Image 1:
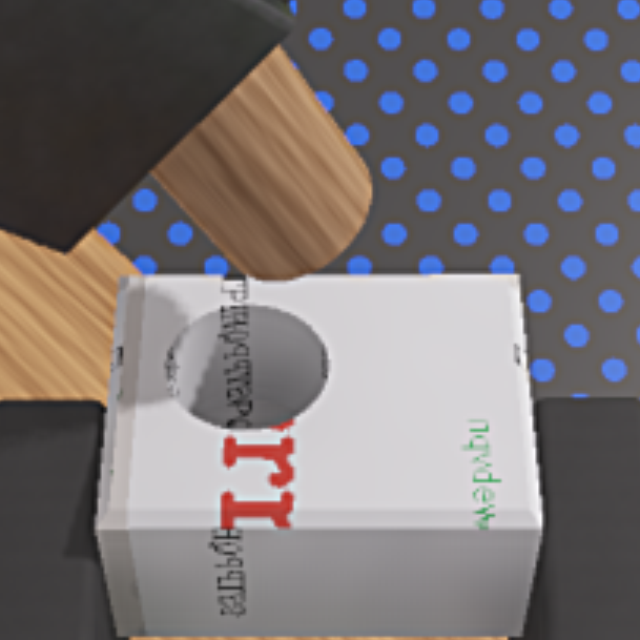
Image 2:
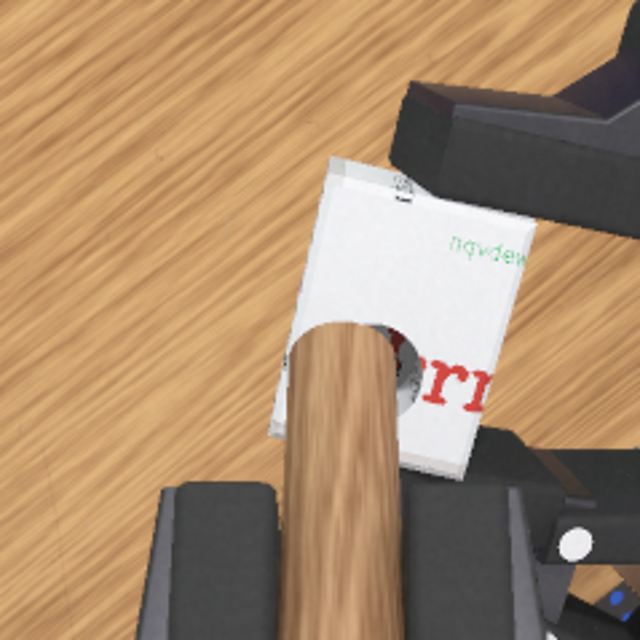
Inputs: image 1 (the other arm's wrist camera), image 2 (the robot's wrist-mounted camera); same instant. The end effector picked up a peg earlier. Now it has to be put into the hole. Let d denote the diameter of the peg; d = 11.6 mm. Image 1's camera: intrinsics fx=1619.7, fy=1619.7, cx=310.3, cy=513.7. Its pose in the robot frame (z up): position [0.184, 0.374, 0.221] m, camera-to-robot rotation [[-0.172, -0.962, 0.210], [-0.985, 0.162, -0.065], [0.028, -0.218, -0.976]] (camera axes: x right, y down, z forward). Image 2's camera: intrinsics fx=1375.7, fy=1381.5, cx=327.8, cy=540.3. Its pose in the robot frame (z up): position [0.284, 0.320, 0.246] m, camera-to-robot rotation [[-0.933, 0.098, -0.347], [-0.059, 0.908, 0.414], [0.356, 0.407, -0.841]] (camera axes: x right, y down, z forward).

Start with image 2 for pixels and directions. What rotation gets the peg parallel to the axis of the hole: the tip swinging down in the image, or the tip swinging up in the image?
down
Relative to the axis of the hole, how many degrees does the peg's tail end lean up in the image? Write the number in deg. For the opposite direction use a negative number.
-27
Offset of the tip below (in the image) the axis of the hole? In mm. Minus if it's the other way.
-5.0
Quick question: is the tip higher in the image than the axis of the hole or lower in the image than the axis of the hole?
higher
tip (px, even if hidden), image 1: [301, 216]
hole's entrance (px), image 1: [247, 365]
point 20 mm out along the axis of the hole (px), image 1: [235, 166]
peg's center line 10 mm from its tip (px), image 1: [232, 131]
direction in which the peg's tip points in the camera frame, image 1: [0.45, 0.41, 0.79]
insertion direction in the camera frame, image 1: [0.01, 0.57, 0.82]
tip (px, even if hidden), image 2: [341, 358]
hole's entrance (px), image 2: [370, 375]
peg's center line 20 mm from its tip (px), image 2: [341, 496]
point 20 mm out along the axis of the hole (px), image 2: [372, 428]
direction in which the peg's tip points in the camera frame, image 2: [0.01, -0.76, 0.65]
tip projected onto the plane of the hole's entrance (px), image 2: [342, 333]
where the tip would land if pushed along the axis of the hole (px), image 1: [302, 322]
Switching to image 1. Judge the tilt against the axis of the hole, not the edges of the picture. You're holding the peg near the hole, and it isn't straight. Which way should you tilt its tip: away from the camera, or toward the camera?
toward
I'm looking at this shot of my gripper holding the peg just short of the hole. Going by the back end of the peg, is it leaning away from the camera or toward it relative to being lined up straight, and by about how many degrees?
Toward the camera, 6°
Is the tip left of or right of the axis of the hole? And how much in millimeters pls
4.3 mm right
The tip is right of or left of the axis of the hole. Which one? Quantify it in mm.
4.3 mm right
